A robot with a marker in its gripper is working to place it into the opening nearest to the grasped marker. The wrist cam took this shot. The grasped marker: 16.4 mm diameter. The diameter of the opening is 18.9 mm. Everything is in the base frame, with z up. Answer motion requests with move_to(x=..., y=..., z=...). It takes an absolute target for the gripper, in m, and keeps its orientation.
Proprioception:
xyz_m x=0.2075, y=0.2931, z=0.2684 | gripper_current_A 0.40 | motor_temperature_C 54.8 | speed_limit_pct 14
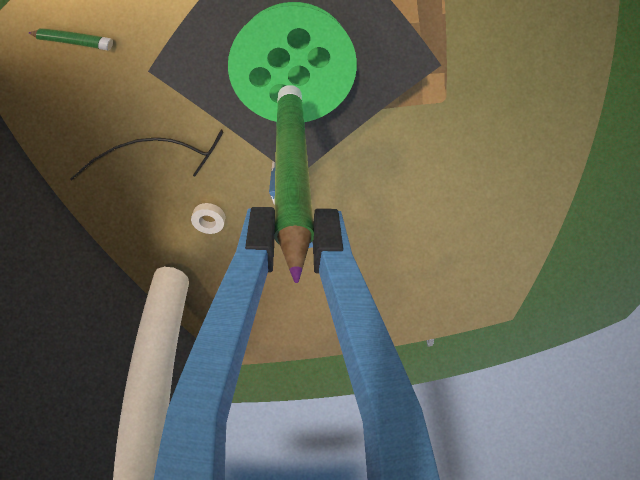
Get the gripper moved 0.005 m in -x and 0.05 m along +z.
move_to(x=0.2025, y=0.2931, z=0.3184)
